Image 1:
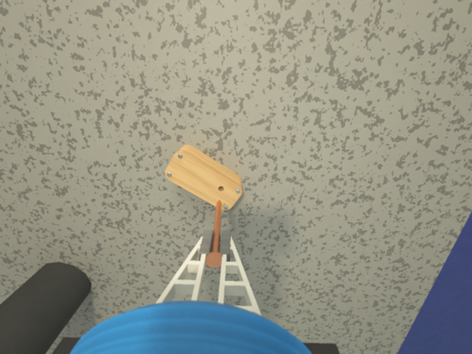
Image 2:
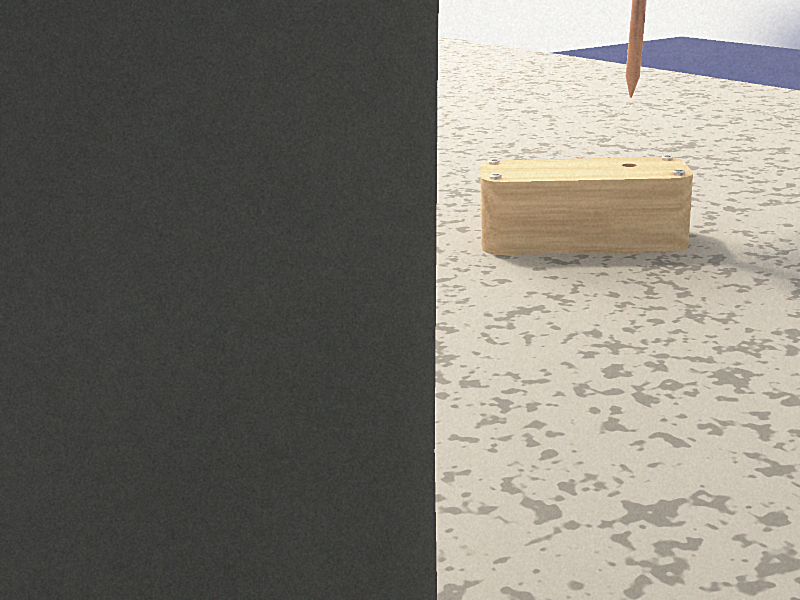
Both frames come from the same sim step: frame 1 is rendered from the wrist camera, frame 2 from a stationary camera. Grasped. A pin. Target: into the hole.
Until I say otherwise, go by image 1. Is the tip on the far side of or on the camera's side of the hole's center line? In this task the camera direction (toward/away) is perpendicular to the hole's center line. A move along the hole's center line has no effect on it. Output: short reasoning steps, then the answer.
Image 1: tip at (219, 199), hole at (221, 188)
Image 2: tip at (630, 97), hole at (629, 165)
Let g be the gap along the axis, d the offset away from image 1's camera, and s the offset to the right in image 1
s ≈ 0.2 mm
In image 1 it looks 10.0 mm out along the axis: 0.44 g + 0.9 d = 10.0
In image 2 it looks 24.9 mm out along the axis: 0.97 g - 0.2 d + 0.12 s = 24.9
Solving: g = 25.4 mm, d = -1.3 mm
Answer: camera's side
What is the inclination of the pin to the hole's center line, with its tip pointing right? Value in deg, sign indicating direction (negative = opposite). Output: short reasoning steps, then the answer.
Tip at (219, 199)
50 mm back along its center line: (216, 237)
If it were straight, that would be at (213, 236)
The difference has a component of 3.4 px right
At about 1.5 px/mm, that's 3.4 / 1.5 = 2.3 mm
Its rear end leans asin(2.3 / 50) = 3° that way, so its tip points left
Answer: -3
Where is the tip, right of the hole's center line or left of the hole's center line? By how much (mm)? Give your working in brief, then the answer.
Tip at (219, 199), hole at (221, 188)
Gap along the axis ≈ 25.3 mm
Pushed straight in, it lands at (221, 187)
Its miss has a component of 0.2 px right
Scale that way ≈ 0.99 px/mm
Offset = 0.2 / 0.99 = 0.2 mm
Answer: right, 0.2 mm
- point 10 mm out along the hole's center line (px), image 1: (220, 193)
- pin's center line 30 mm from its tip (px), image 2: (638, 13)
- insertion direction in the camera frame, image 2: [0.04, 0.93, 0.35]
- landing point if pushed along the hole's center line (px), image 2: (628, 164)
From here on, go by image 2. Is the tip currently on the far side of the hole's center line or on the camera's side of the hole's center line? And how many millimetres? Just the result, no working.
far side, 1.1 mm
